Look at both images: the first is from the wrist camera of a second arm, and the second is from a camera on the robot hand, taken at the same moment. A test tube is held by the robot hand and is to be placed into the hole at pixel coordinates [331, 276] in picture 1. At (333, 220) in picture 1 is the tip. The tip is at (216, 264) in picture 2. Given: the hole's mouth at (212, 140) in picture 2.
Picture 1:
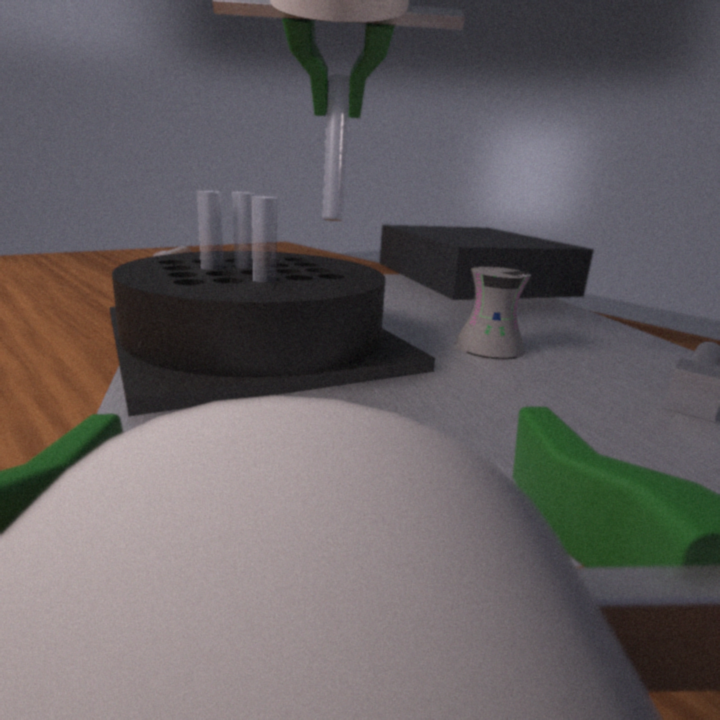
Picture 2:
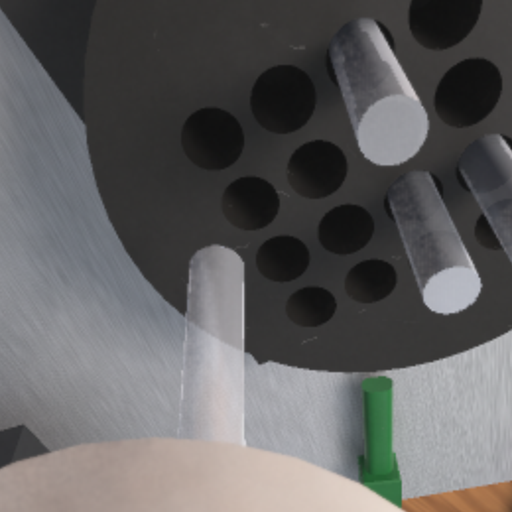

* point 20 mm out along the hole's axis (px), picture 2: (209, 175)

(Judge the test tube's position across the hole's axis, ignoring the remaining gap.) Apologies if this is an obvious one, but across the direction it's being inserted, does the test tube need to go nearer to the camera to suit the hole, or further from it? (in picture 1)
nearer
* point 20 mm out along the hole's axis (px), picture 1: (332, 241)
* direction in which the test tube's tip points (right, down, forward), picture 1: [-0.06, 0.98, 0.18]
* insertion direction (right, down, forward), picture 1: [-0.06, 0.94, 0.34]

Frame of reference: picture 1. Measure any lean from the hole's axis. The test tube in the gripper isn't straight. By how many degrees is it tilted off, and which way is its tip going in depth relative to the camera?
10°, tip toward the camera

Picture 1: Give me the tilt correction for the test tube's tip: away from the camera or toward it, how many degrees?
Away from the camera, 10°
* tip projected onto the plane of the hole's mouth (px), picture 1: (331, 271)
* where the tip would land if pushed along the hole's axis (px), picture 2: (220, 202)
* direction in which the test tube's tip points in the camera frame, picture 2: [-0.02, -0.82, 0.58]
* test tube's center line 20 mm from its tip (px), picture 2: (214, 327)

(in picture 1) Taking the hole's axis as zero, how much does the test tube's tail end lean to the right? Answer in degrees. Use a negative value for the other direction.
0
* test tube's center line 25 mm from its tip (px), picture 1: (335, 176)
